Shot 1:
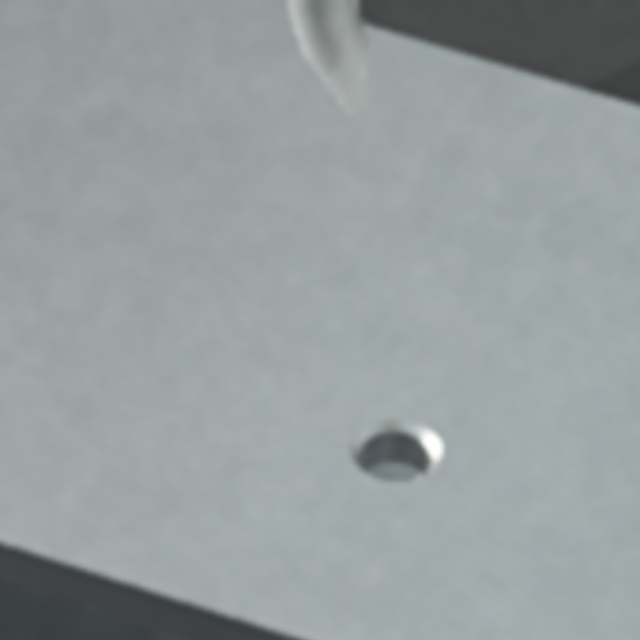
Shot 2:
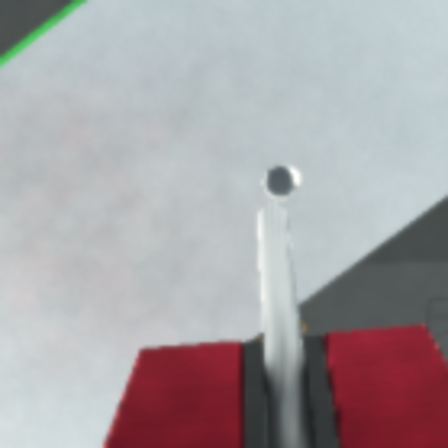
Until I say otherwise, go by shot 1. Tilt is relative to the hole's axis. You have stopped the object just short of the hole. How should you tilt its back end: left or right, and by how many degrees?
Right, 14°

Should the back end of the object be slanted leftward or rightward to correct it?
It should be slanted rightward.

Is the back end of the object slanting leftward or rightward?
It slants leftward.

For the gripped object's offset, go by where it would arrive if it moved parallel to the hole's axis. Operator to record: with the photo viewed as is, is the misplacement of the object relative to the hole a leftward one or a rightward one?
Leftward

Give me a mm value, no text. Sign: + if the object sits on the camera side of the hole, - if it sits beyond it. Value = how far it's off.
-3.7

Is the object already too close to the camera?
No
